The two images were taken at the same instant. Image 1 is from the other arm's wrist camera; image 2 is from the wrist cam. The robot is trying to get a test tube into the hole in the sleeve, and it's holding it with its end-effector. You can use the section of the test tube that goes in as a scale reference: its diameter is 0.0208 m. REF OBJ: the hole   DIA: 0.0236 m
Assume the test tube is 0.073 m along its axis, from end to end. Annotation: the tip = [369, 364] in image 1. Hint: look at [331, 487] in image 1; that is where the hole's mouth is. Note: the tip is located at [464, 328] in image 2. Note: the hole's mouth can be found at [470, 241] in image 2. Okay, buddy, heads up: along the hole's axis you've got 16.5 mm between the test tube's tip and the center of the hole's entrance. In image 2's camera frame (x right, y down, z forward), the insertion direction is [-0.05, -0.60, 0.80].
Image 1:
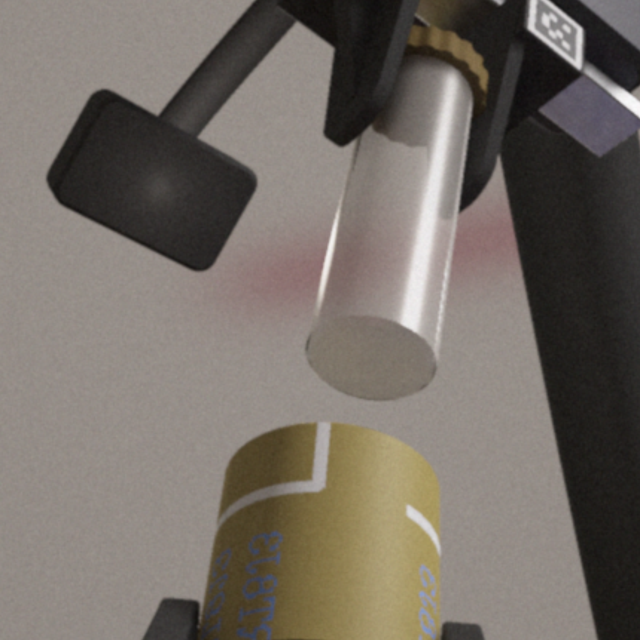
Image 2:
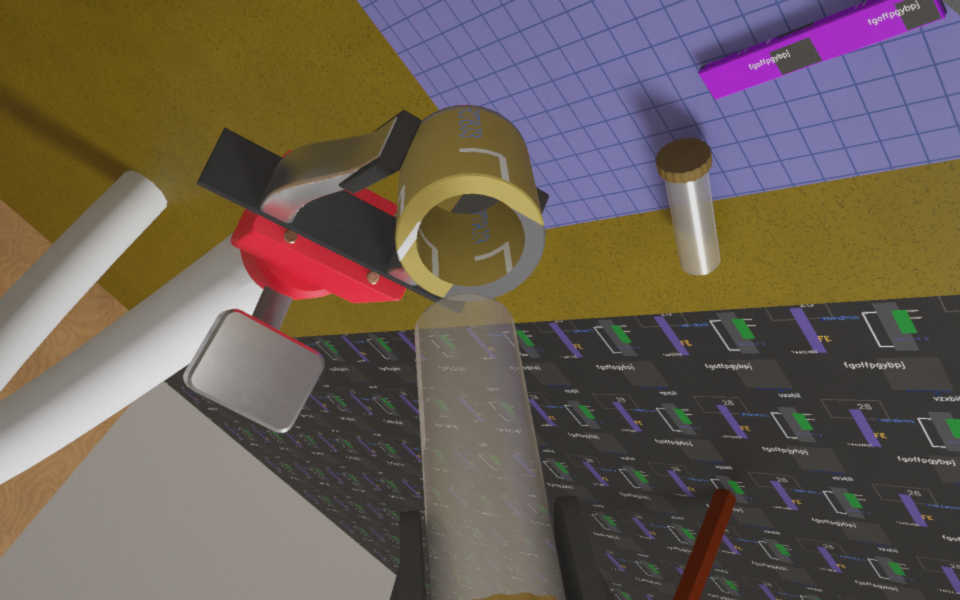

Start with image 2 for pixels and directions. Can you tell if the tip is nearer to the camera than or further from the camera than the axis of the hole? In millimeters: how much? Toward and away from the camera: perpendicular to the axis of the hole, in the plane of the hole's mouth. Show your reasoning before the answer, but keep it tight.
Image 2: tip at [464, 328], hole at [470, 241]
Image 1: tip at [369, 364], hole at [331, 487]
Let g be the gap along the axis, d the offset away from image 2's camera, and s the offset to the right in image 2
s ≈ -2.5 mm
In image 2 it looks 17.8 mm out along the axis: 0.53 g + 0.85 d + 0.01 s = 17.8
In image 1 it looks 19.3 mm out along the axis: 0.82 g + 0.46 d - 0.34 s = 19.3
Solving: g = 16.5 mm, d = 10.7 mm
So: 10.7 mm further
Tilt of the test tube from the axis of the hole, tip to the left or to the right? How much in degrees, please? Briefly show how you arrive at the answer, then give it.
Tip at [464, 328]
50 mm back along its center line: [490, 537]
If it were straight, that would be at [475, 519]
The difference has a component of 14.0 px to the right
At about 6.17 px/mm, that's 14.0 / 6.17 = 2.3 mm
Its rear end leans asin(2.3 / 50) = 3° that way, so its tip points to the left
So: 3° left
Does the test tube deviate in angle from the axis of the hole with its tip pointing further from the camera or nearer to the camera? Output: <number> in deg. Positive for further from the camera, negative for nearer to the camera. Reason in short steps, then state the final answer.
If it were straight, the test tube would be seen about 38° from end-on
It's seen about 44° from end-on
Its rear end leans 44 - 38 = 6° further from the camera, so its tip points nearer to the camera
So: -6
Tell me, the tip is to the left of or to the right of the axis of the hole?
left
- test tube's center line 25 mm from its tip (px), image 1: [390, 250]
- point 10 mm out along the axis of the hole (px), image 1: [336, 434]
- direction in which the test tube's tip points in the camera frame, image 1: [-0.16, 0.70, -0.69]
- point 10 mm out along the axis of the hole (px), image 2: [472, 267]
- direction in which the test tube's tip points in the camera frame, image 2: [-0.10, -0.67, 0.74]
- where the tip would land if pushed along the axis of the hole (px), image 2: [461, 283]
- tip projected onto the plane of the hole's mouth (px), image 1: [364, 449]
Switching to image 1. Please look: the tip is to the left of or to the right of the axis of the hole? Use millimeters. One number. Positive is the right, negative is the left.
4.5
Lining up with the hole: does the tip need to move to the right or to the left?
left
